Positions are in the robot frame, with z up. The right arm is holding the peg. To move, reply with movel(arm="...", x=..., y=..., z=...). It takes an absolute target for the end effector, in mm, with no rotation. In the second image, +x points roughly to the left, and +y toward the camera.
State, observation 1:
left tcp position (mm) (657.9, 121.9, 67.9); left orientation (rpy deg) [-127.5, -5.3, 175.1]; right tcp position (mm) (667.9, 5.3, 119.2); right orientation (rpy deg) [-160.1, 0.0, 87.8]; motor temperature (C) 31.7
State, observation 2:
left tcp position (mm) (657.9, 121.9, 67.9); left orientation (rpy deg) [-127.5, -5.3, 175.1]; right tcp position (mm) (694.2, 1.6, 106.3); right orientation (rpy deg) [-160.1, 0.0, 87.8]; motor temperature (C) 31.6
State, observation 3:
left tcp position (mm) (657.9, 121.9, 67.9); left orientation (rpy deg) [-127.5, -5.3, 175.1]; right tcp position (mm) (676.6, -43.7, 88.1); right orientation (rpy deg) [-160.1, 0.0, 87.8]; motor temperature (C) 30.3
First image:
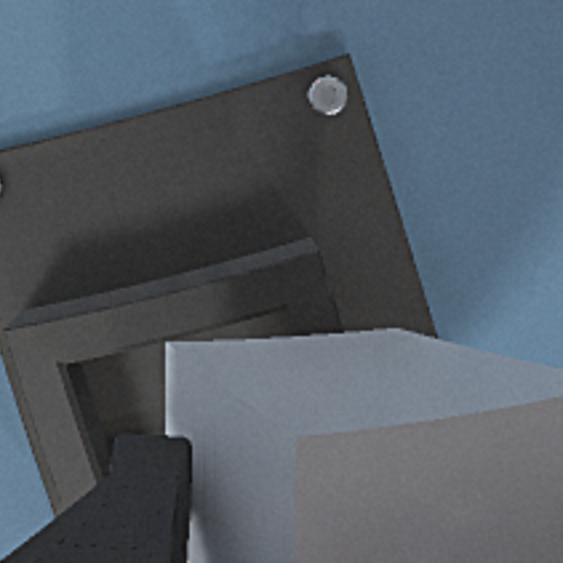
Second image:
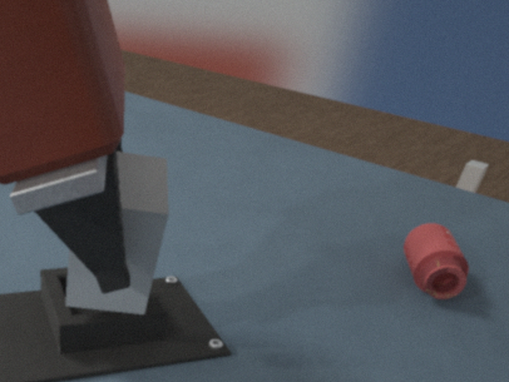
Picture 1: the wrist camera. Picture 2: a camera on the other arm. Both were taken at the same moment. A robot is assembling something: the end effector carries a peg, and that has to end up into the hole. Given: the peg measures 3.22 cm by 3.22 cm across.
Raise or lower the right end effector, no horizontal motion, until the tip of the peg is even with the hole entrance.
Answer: movel(arm="right", x=676.6, y=-43.7, z=77.2)
